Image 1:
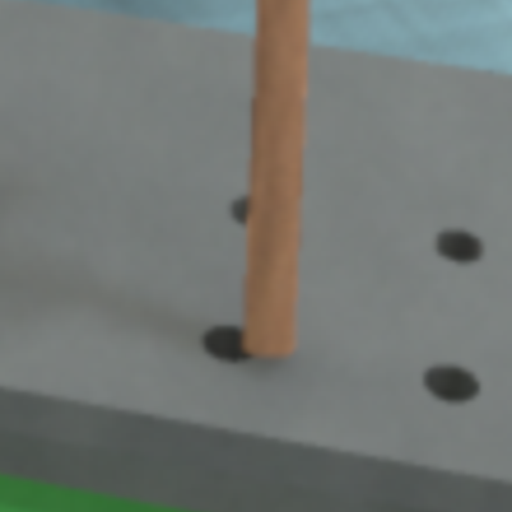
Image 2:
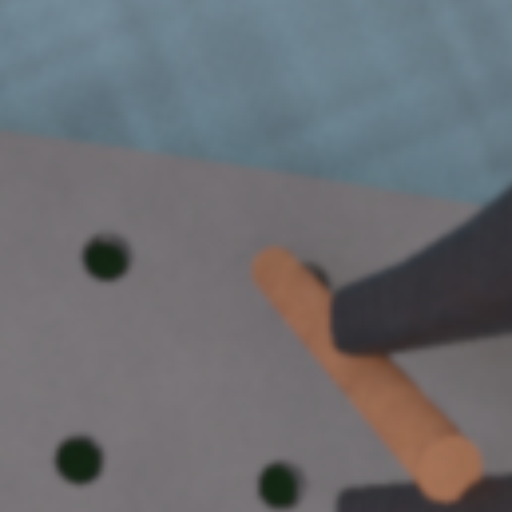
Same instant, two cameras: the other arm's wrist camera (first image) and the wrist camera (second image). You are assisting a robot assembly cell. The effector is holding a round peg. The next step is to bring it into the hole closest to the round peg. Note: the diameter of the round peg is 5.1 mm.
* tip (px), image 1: (268, 348)
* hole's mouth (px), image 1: (229, 343)
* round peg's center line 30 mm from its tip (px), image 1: (281, 51)
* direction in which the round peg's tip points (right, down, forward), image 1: [-0.01, 0.98, 0.21]
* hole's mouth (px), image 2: (306, 285)
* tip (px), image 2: (274, 269)
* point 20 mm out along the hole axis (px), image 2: (342, 253)
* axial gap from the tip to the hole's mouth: 1.2 mm
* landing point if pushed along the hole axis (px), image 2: (272, 271)
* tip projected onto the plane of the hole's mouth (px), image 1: (267, 357)

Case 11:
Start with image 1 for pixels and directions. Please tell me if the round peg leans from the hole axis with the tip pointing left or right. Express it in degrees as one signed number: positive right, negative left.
6

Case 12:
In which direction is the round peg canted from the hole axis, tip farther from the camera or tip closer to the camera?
closer

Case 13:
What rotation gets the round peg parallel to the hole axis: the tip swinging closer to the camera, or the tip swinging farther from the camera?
farther

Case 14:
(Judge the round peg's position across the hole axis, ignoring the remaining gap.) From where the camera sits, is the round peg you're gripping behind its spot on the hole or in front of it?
In front

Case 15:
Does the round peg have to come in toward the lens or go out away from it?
out

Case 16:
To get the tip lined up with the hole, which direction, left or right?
left

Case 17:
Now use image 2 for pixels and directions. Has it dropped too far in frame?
No

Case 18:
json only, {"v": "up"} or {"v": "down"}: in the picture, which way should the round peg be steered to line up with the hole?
{"v": "down"}
